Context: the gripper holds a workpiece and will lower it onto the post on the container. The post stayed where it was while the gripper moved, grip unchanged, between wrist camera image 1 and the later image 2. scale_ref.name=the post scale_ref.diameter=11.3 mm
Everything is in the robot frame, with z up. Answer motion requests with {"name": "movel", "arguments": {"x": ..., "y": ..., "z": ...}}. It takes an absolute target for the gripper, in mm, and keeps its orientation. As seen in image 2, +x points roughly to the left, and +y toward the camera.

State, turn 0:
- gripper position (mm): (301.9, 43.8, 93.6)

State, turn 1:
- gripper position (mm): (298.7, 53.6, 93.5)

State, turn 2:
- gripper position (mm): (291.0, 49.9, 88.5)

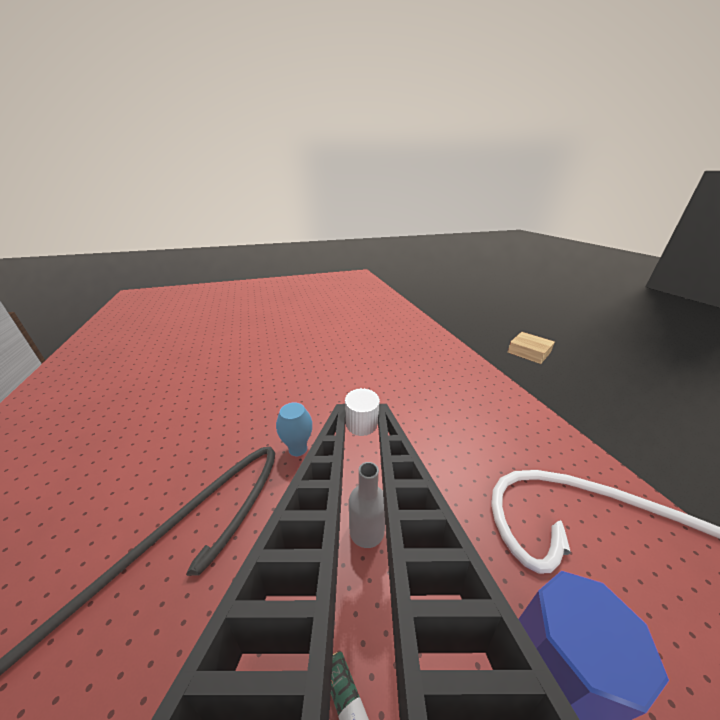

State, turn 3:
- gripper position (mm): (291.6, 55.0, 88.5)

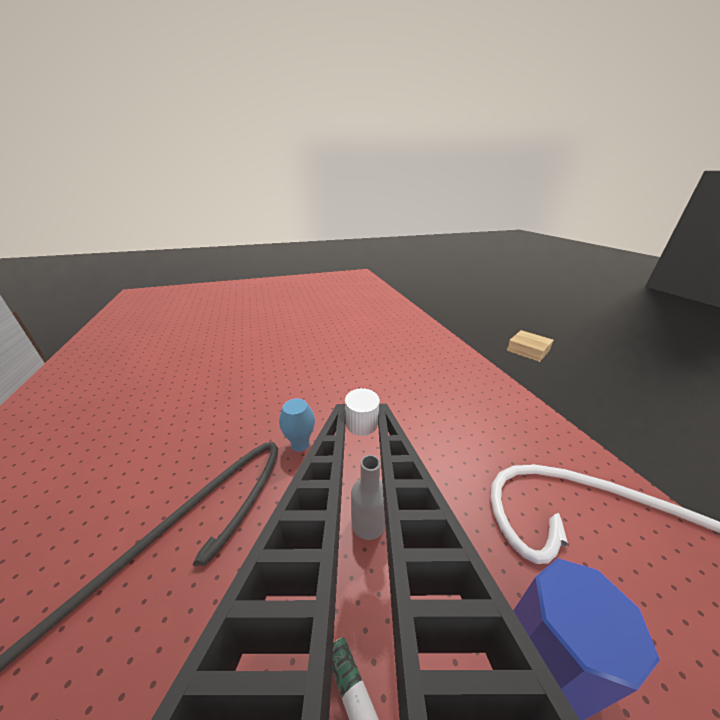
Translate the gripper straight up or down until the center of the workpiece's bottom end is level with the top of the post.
{"name": "movel", "arguments": {"x": 291.6, "y": 55.0, "z": 61.4}}
